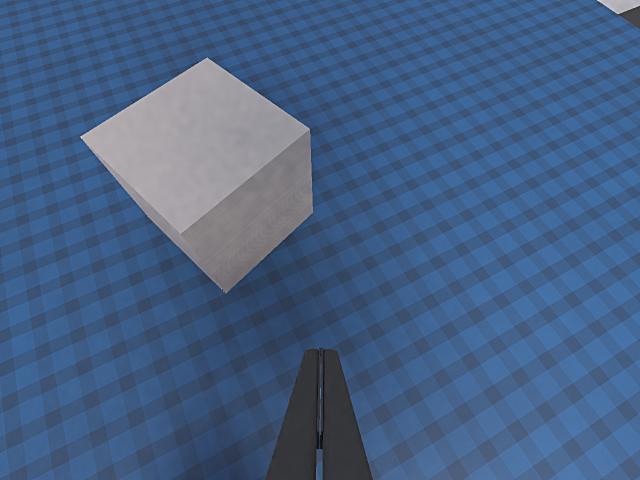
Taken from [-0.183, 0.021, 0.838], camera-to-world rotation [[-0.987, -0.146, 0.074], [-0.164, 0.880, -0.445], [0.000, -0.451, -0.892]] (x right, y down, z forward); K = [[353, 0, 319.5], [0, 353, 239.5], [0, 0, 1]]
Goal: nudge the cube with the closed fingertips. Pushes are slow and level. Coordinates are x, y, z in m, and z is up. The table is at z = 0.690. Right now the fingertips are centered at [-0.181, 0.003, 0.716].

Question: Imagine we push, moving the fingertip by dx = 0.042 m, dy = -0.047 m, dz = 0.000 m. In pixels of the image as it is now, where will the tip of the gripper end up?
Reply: [236, 216]

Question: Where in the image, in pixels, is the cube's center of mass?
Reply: [216, 181]

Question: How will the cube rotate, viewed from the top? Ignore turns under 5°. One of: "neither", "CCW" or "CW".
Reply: neither

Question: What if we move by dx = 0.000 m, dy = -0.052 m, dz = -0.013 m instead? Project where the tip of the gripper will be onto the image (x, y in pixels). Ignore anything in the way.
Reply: [340, 235]

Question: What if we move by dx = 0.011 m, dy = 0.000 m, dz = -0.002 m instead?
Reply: [288, 350]
